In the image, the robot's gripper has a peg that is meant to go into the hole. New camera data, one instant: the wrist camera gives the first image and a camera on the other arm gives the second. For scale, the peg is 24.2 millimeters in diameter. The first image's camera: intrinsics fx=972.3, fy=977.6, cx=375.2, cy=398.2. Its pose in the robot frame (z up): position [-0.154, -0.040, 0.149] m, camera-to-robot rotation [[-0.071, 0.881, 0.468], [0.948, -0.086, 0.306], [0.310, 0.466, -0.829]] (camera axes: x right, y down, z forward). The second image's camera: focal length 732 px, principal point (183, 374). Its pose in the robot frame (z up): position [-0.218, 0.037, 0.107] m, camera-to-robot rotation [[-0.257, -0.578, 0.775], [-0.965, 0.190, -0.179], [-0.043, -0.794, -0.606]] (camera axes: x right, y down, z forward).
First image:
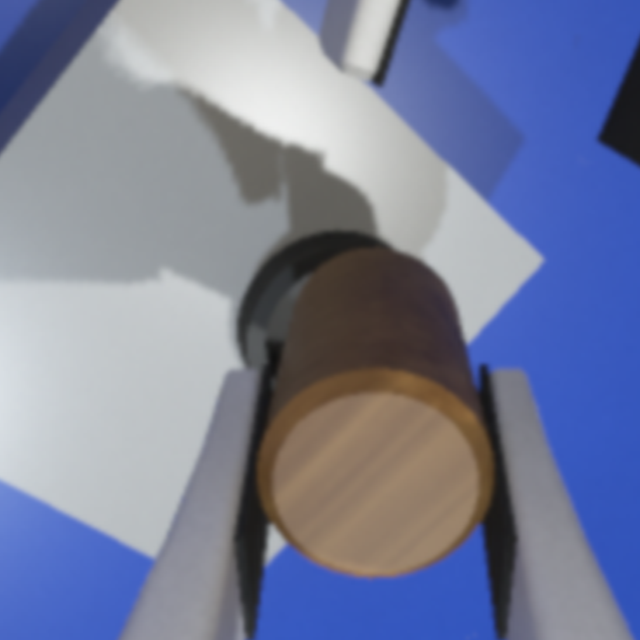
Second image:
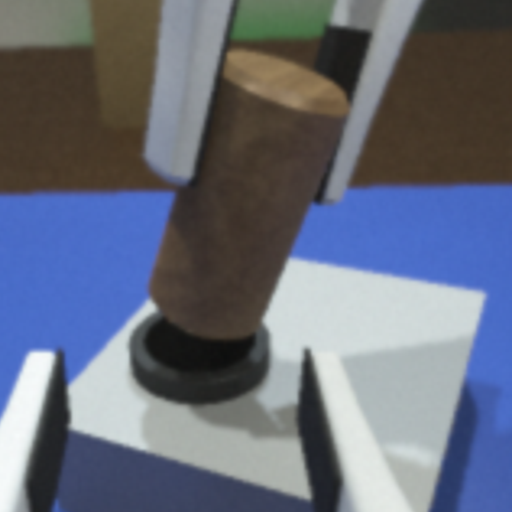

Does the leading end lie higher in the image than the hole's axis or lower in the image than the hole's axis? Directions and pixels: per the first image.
higher
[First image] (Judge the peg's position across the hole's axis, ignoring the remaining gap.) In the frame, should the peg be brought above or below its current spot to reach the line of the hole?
Below
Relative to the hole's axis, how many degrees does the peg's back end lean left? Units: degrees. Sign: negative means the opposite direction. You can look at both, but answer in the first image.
+18.0
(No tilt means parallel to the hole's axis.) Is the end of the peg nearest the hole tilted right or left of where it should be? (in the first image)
right
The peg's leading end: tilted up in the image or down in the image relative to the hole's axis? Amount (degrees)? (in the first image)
down, 5.0 degrees
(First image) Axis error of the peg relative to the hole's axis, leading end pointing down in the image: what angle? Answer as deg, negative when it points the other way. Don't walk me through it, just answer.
+5.0
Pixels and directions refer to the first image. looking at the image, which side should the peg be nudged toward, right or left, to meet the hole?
left
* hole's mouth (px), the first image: (342, 338)
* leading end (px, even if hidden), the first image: (375, 325)
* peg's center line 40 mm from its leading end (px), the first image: (375, 455)
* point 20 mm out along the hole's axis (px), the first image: (382, 397)
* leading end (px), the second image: (203, 309)
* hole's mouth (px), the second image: (199, 338)
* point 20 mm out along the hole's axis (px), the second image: (196, 257)
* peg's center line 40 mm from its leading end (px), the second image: (271, 114)
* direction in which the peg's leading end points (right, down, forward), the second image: [-0.28, 0.78, 0.57]
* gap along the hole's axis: 12 mm
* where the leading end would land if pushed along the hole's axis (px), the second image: (204, 358)
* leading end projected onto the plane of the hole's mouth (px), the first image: (351, 293)
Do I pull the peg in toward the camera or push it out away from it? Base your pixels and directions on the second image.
Push it out away from the camera, 7 mm.
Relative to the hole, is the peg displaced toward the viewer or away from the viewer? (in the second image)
Toward the viewer
